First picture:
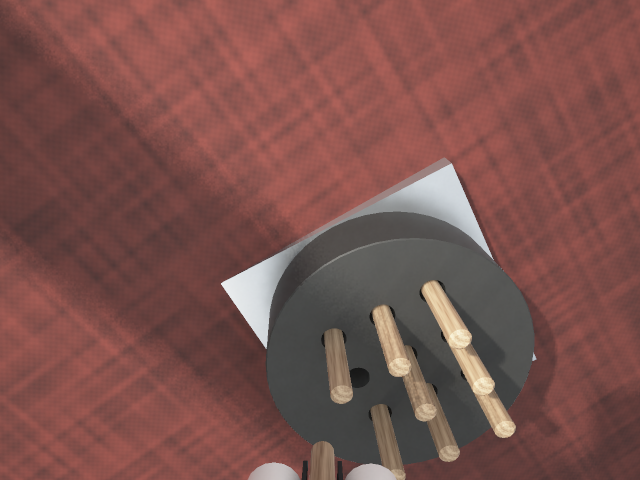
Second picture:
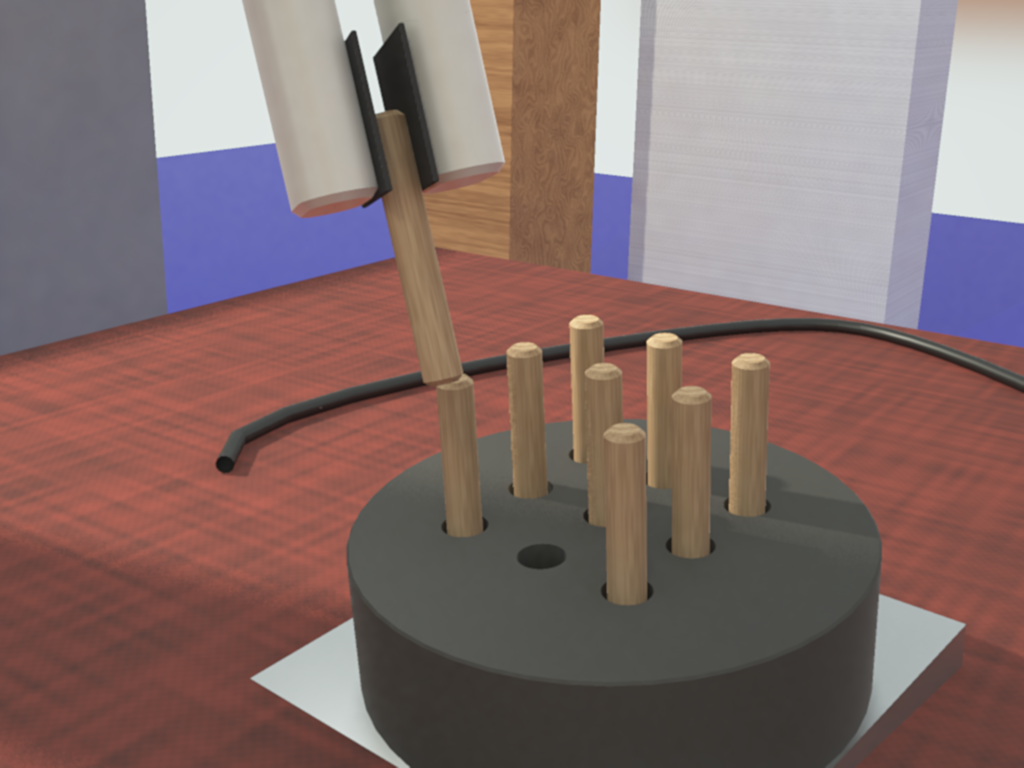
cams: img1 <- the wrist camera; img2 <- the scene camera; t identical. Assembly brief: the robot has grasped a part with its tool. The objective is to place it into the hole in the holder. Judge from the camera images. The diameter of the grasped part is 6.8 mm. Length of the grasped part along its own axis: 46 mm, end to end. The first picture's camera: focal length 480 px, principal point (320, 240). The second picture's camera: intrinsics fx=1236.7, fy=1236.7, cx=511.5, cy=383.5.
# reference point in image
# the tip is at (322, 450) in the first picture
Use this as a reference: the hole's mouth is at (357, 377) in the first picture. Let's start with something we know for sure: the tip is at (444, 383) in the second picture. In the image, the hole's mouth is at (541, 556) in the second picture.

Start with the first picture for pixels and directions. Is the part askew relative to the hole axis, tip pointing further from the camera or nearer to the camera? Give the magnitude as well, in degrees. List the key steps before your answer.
If it were straight, the part would be seen about 45° from end-on
It's seen about 26° from end-on
Its tail end leans 45 - 26 = 19° nearer to the camera, so its tip points further from the camera
Final answer: 19° further

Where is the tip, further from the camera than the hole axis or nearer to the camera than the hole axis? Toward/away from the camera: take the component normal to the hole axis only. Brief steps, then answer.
The first picture: tip at (322, 450), hole at (357, 377)
The second picture: tip at (444, 383), hole at (541, 556)
Let g be the gap along the axis, d the offset away from the first picture's camera, and s the offset to the right in the first picture
s ≈ -14.7 mm
In the first picture it looks 18.4 mm out along the axis: 0.62 g + 0.78 d + 0.05 s = 18.4
In the second picture it looks 29.4 mm out along the axis: 0.86 g - 0.45 d + 0.23 s = 29.4
Solving: g = 36.0 mm, d = -4.1 mm
Final answer: Nearer
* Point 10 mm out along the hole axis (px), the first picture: (361, 396)
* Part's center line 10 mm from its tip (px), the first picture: (322, 468)
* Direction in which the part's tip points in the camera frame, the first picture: [0.01, -0.04, 1.00]
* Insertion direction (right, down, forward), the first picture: [-0.05, -0.37, 0.93]
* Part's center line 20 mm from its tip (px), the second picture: (418, 266)
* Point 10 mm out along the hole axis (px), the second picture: (539, 507)
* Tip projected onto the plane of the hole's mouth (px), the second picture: (458, 569)
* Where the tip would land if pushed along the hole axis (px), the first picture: (316, 374)

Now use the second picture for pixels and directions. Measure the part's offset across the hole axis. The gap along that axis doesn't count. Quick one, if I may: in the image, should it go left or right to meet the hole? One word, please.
right

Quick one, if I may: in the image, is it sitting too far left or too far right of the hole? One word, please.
left
